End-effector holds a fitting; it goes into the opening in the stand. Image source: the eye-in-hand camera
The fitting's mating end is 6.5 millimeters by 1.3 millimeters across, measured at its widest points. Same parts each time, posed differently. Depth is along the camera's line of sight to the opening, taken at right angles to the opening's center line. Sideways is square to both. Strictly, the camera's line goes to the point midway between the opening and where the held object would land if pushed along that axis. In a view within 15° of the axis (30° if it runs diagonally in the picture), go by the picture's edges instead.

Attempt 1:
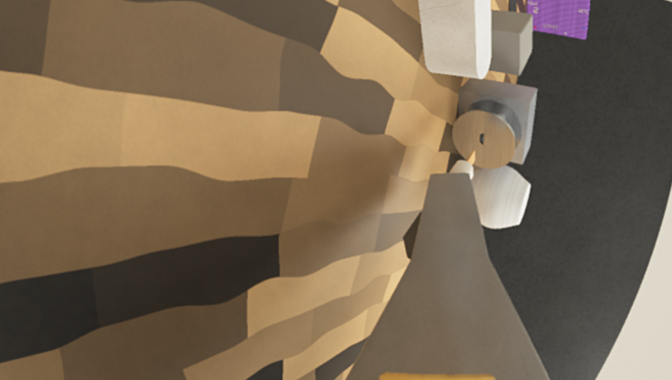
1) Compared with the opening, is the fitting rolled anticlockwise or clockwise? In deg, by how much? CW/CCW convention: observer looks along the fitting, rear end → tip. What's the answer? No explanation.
0°
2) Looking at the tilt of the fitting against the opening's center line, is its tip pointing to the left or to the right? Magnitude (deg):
1° left
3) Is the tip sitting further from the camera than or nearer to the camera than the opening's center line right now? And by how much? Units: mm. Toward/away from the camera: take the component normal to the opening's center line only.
2.0 mm further
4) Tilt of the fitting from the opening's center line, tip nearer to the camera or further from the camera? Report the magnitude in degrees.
1° further
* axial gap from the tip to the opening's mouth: 11.9 mm

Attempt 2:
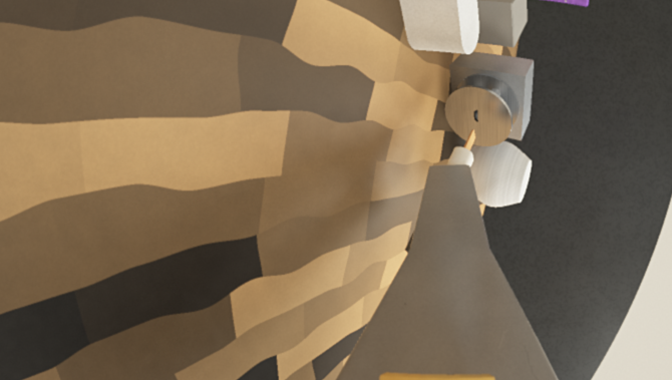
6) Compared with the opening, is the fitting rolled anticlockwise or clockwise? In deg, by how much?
0°
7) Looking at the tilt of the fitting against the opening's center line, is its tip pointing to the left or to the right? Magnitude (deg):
6° left
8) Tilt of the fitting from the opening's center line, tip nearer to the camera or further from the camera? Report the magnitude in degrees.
11° nearer
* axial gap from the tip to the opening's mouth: 11.6 mm

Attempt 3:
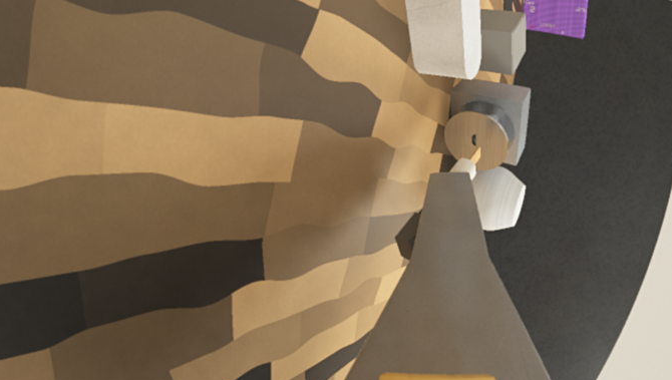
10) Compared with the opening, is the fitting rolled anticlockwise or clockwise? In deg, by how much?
0°
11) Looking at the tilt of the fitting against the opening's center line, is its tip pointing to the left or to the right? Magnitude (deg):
3° right
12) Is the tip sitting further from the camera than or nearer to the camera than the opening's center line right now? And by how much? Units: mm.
2.7 mm nearer
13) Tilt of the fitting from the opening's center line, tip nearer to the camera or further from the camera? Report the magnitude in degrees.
6° nearer
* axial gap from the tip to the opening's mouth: 8.6 mm

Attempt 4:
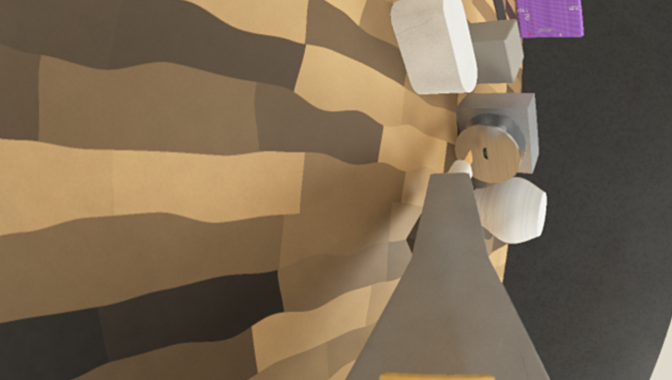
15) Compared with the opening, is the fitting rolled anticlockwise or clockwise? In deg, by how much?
0°
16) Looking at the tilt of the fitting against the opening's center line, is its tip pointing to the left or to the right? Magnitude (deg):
3° left
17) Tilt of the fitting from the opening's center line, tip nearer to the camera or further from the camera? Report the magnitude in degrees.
2° further
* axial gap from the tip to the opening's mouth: 5.5 mm

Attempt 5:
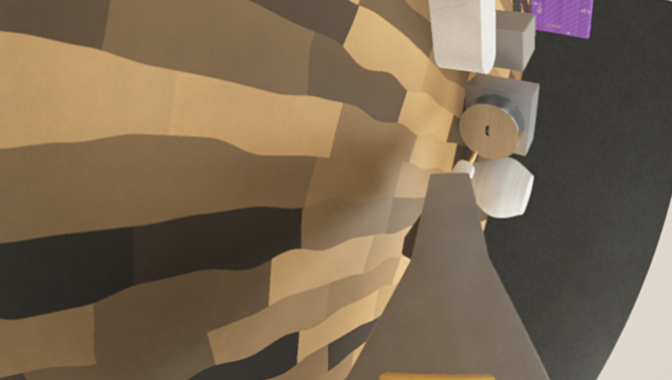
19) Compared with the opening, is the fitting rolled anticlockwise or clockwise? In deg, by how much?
15° clockwise
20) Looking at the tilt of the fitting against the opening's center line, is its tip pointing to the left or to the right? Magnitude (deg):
0°
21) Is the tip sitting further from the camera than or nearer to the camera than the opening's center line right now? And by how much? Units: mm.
0.9 mm nearer
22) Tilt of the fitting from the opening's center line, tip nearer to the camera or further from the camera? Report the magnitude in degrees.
0°
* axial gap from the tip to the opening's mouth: 23.8 mm

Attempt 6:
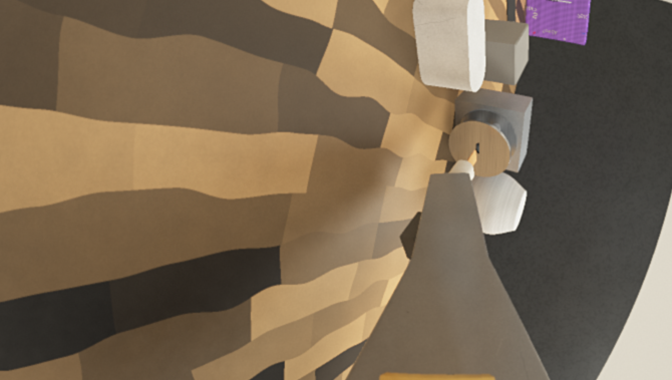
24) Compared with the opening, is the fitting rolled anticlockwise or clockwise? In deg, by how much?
6° anticlockwise
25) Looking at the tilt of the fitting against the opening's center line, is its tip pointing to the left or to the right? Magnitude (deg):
0°
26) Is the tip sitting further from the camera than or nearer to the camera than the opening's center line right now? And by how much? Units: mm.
5.1 mm nearer
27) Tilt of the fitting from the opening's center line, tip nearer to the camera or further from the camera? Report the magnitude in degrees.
0°
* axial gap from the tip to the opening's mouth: 11.5 mm

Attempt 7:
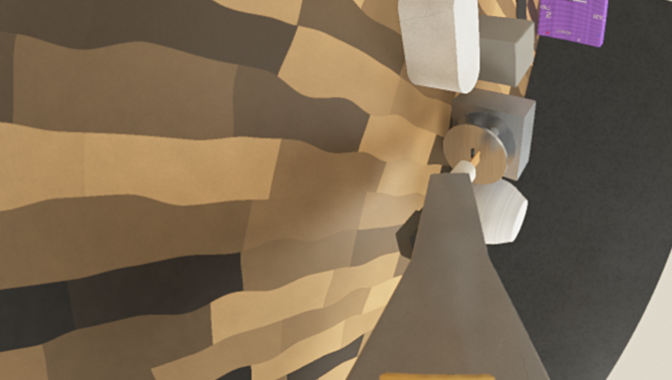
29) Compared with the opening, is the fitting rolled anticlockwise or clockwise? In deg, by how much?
0°
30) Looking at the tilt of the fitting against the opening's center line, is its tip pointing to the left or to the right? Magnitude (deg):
0°
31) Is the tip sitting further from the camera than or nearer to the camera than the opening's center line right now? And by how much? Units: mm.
1.5 mm nearer
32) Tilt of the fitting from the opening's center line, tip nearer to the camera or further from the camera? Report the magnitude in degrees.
0°
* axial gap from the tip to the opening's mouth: 0.1 mm
